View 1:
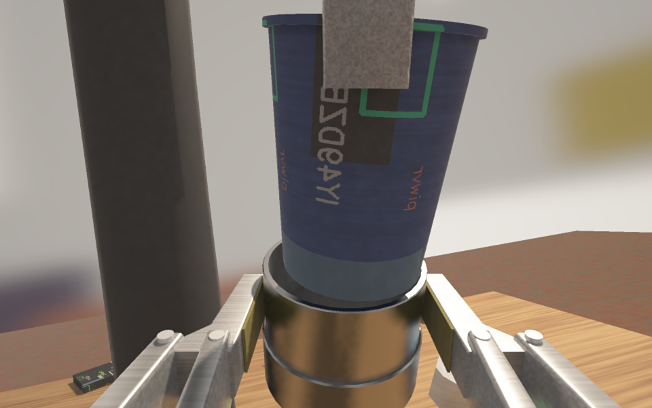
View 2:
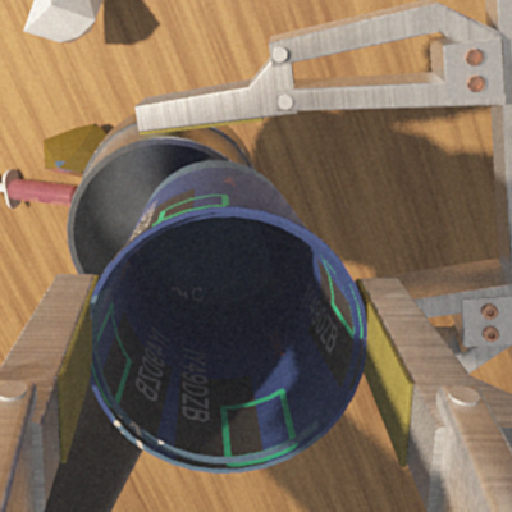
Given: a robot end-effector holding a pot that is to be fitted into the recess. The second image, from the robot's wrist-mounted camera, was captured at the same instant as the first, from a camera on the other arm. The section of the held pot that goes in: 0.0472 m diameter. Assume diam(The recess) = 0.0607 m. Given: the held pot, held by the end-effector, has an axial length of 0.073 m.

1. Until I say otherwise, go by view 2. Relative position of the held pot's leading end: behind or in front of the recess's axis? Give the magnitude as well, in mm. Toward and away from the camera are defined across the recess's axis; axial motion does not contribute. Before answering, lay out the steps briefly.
View 2: tip at (216, 234), recess at (166, 234)
View 1: tip at (351, 258), recess at (344, 260)
Let g be the gap along the axis, d the offset away from view 2's camera, and s the offset to the right in view 2
s ≈ 16.0 mm
In view 2 it looks -2.1 mm out along the axis: 0.35 g + 0.93 d - 0.1 s = -2.1
In view 1 it looks 0.6 mm out along the axis: 0.86 g + 0.07 d - 0.51 s = 0.6
Solving: g = 10.6 mm, d = -4.5 mm
Answer: In front, 4.5 mm
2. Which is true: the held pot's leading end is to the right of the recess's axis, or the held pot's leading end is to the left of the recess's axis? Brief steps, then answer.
Tip at (216, 234), recess at (166, 234)
Gap along the axis ≈ 10.4 mm
Pushed straight in, it lands at (215, 223)
Its miss has a component of 49.0 px to the right
Scale that way ≈ 3.06 px/mm
Offset = 49.0 / 3.06 = 16.0 mm
Answer: Right
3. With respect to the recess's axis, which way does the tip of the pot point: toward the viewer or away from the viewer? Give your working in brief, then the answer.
If it were straight, the pot would be seen about 20° from end-on
It's seen about 18° from end-on
Its back end leans 20 - 18 = 2° toward the viewer, so its tip points away from the viewer
Answer: Away
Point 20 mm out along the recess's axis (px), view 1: (346, 214)
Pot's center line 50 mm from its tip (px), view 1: (364, 112)
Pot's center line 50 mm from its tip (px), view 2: (222, 299)
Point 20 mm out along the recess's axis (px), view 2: (162, 257)
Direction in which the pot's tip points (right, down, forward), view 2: [-0.02, -0.17, 0.99]
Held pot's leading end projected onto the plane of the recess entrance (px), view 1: (350, 283)
